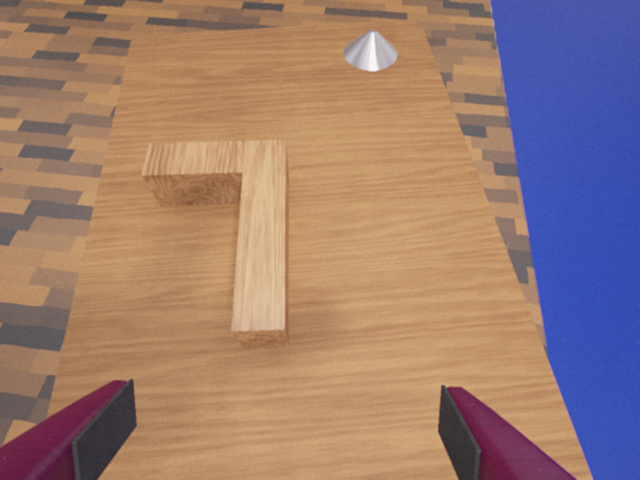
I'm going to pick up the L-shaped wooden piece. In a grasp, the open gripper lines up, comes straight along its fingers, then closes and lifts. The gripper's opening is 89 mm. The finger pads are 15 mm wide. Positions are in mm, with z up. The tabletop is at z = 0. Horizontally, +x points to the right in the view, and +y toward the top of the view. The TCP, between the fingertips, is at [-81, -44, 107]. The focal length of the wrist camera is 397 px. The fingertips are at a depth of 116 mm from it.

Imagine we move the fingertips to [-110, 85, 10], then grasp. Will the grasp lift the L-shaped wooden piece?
Yes

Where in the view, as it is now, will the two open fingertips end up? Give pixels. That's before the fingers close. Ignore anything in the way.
[196, 216] and [330, 218]

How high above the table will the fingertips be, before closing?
10 mm

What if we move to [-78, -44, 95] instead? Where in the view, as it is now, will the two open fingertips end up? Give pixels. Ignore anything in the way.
[161, 407] and [439, 413]

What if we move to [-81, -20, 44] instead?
[203, 366] and [395, 369]

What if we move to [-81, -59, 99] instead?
[136, 462] and [440, 468]

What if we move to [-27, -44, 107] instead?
[320, 402] and [625, 408]

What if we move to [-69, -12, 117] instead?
[186, 289] and [471, 294]

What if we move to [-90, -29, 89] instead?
[142, 364] and [395, 368]

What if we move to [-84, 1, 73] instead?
[187, 301] and [396, 304]
